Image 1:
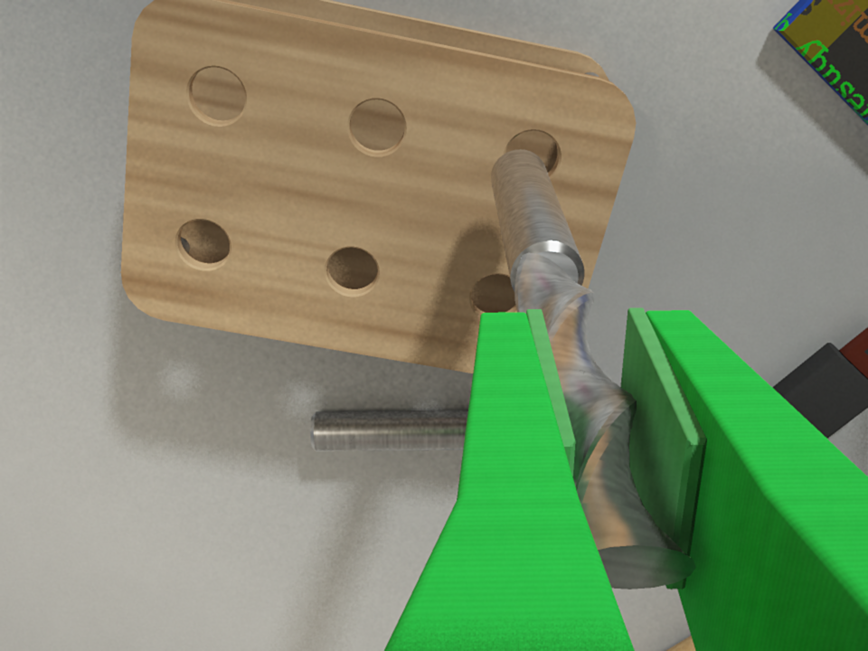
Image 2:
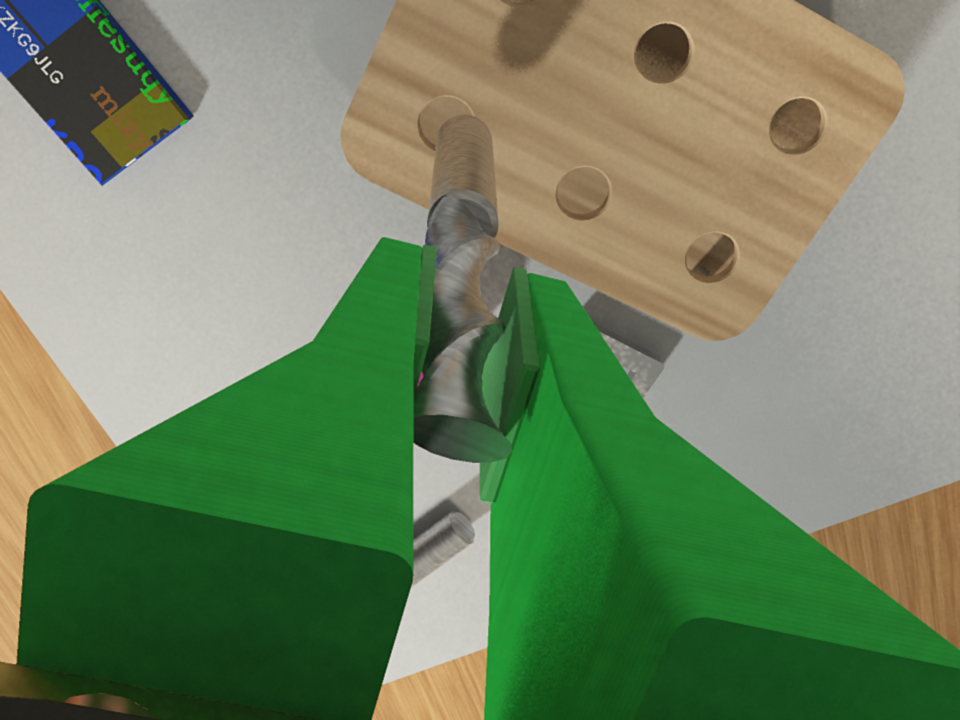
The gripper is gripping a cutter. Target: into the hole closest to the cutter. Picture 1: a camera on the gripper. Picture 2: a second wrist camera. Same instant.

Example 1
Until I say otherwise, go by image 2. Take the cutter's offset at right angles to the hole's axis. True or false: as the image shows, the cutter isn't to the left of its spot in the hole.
True

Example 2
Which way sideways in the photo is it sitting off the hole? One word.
right

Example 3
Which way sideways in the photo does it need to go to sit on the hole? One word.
left
